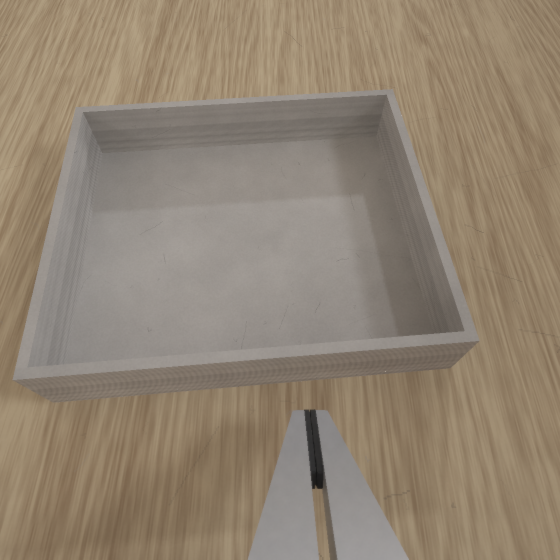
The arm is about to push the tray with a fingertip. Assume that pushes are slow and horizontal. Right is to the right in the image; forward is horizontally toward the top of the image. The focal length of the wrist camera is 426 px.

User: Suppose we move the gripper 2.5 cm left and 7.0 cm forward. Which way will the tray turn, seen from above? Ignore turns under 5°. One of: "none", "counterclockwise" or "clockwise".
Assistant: none

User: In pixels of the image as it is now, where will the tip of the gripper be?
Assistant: [243, 243]
